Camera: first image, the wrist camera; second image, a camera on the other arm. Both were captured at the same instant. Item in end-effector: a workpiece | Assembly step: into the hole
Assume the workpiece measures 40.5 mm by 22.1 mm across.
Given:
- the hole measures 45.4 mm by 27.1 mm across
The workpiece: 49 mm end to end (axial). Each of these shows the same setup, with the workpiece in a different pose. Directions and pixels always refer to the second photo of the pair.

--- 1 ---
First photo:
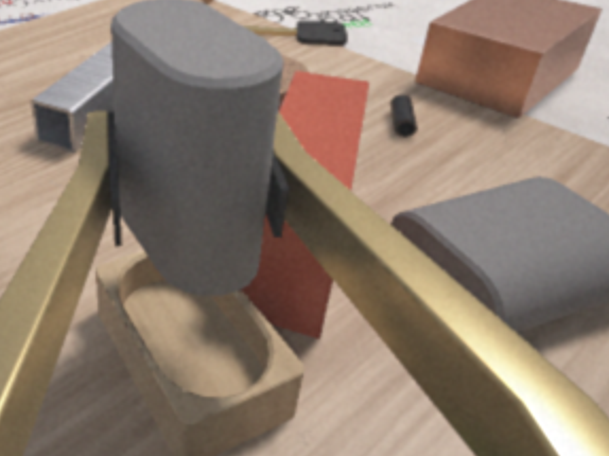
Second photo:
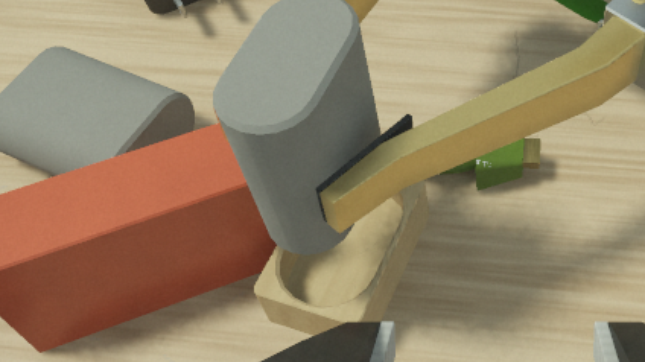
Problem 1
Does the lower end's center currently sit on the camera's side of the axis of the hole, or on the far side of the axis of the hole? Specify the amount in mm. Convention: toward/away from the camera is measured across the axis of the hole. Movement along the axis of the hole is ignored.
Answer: camera's side, 2.4 mm
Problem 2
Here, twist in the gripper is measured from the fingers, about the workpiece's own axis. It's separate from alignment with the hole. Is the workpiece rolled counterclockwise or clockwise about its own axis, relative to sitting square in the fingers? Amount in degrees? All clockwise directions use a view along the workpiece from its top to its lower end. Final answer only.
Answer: counterclockwise, 22°
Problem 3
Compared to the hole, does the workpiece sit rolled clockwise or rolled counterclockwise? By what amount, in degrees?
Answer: 0°
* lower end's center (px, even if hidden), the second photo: [328, 189]
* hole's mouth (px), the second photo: [342, 233]
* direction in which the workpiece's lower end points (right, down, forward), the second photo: [0.01, 0.54, 0.84]

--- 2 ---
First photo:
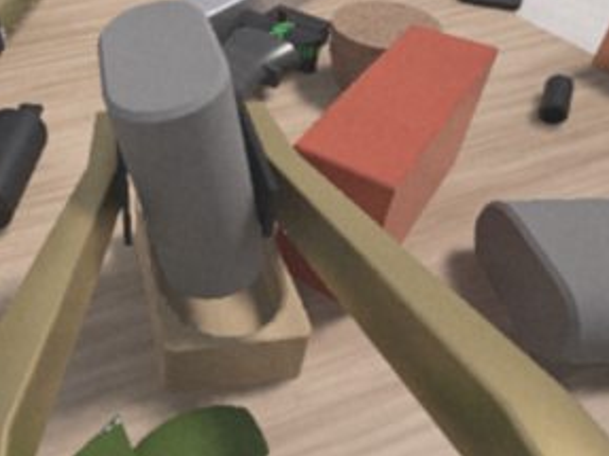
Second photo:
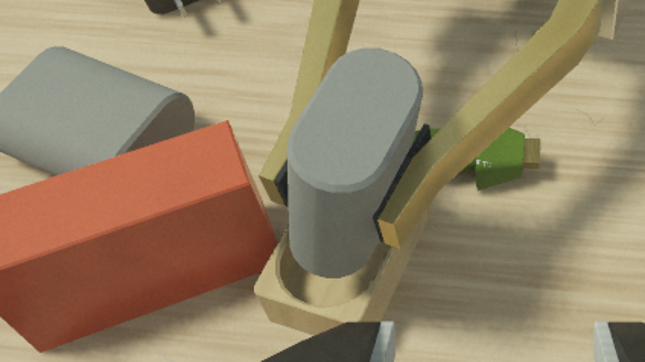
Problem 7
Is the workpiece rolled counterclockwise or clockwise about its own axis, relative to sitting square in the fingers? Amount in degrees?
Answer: counterclockwise, 2°
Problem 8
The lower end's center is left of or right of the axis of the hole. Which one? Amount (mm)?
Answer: right, 2.8 mm
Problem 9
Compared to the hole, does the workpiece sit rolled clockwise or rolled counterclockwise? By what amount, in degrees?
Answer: clockwise, 2°
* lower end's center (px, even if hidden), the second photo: [347, 214]
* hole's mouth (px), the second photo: [342, 233]
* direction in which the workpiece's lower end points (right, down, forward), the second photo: [-0.19, 0.45, 0.87]

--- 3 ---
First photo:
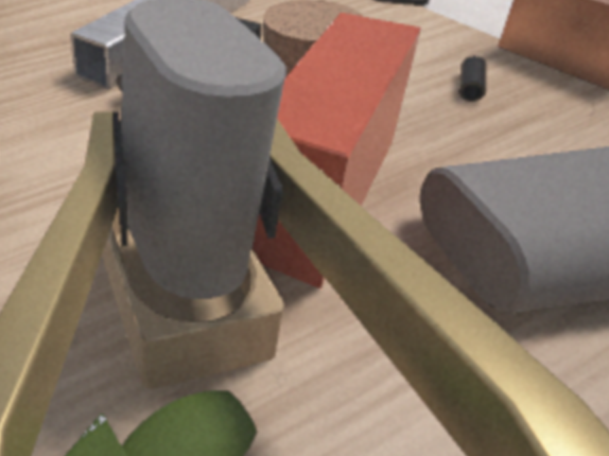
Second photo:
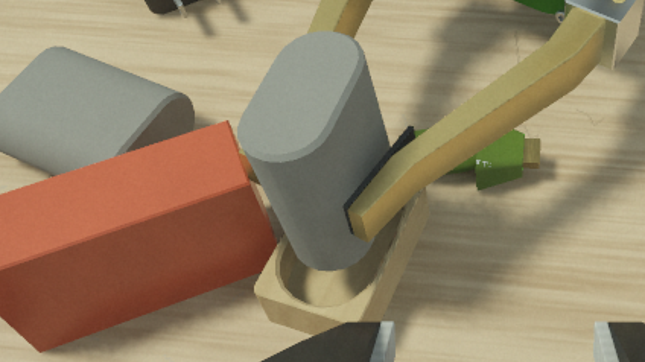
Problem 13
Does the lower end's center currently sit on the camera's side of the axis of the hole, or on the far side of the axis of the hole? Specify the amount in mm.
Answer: far side, 2.4 mm
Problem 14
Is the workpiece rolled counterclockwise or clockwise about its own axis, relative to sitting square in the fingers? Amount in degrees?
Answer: counterclockwise, 14°
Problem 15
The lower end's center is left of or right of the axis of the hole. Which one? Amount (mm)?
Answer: right, 3.2 mm
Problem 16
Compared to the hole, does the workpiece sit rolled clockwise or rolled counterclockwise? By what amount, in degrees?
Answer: counterclockwise, 2°
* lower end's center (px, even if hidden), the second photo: [347, 211]
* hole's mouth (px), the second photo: [342, 233]
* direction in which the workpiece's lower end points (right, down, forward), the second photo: [0.08, 0.56, 0.83]

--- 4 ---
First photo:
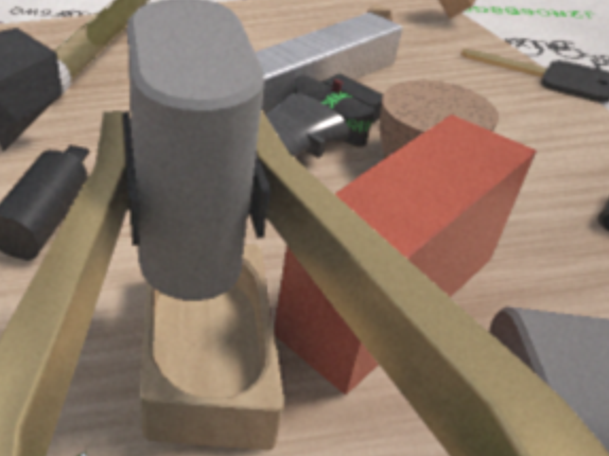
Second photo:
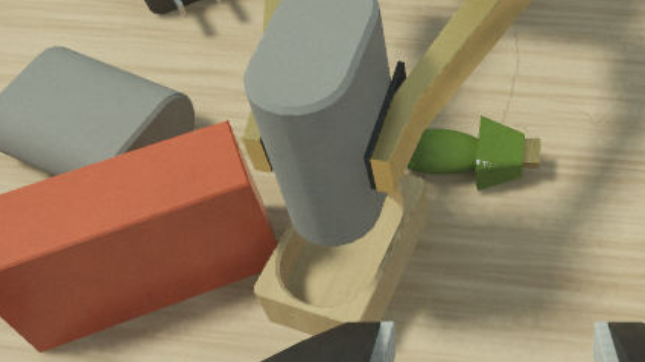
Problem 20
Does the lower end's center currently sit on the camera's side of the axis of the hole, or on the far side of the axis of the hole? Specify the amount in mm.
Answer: camera's side, 3.8 mm
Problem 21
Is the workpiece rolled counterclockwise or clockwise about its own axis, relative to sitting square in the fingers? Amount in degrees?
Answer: 0°
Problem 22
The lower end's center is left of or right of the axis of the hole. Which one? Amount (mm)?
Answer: right, 5.2 mm
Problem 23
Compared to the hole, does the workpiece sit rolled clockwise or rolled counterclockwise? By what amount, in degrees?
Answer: counterclockwise, 7°
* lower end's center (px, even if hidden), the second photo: [348, 182]
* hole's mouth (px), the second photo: [342, 233]
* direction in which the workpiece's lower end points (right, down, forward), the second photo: [0.01, 0.57, 0.82]
